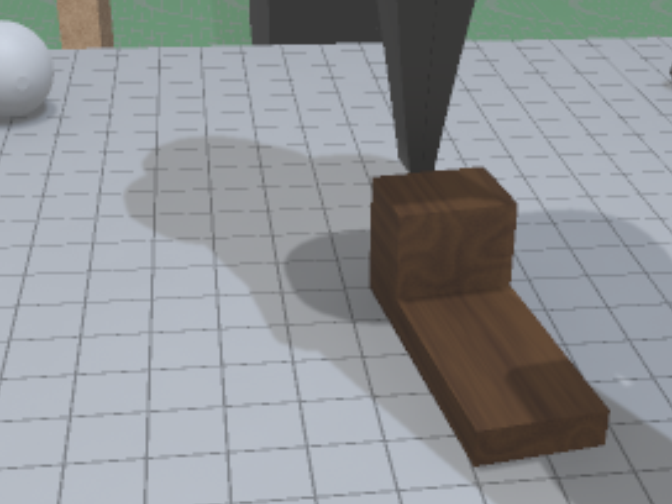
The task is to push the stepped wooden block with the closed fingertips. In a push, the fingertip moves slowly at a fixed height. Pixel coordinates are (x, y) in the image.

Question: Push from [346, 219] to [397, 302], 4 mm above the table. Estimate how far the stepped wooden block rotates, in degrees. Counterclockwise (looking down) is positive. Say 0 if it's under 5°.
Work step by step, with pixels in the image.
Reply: In the image, it goes mostly down.
The center of mass is at [460, 293]. Projected to the push's height, it's at [458, 322].
The push's line passes left of the center of mass.
Pushing down, left of the center of mass, turns it counterclockwise.
Answer: 6
